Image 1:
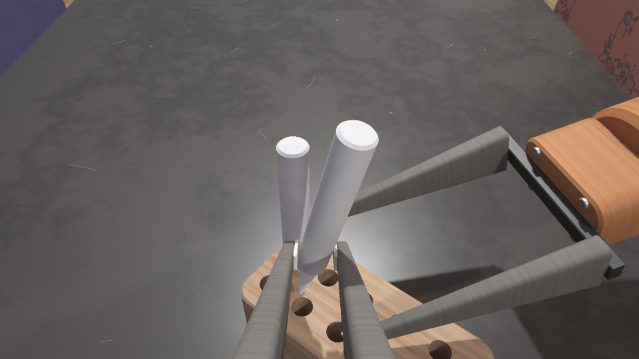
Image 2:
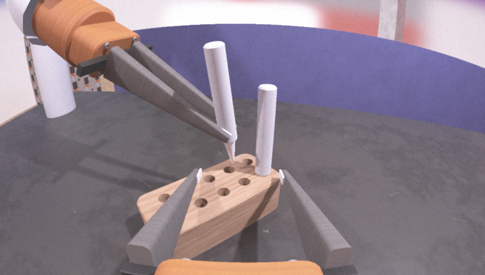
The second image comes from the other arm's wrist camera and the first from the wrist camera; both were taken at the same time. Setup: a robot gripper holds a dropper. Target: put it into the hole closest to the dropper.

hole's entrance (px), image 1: (302, 306)
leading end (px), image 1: (300, 292)
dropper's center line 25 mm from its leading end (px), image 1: (311, 263)
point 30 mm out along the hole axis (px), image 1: (301, 268)
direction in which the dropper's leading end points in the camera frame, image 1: [-0.20, 0.66, 0.72]
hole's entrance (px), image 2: (229, 169)
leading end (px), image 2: (233, 163)
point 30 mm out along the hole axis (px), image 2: (228, 138)
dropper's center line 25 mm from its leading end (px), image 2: (229, 139)
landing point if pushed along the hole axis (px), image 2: (233, 169)
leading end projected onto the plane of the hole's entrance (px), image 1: (300, 300)
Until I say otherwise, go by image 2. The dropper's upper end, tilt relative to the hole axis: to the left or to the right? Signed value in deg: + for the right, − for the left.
-6
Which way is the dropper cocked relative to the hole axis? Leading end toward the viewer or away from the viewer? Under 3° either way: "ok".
away
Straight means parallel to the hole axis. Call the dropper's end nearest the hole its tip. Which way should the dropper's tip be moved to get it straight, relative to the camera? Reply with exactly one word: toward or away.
toward
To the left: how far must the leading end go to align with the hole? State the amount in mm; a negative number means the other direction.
3
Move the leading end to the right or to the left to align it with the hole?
left
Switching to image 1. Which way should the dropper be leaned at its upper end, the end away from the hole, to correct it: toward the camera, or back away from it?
Back away from it
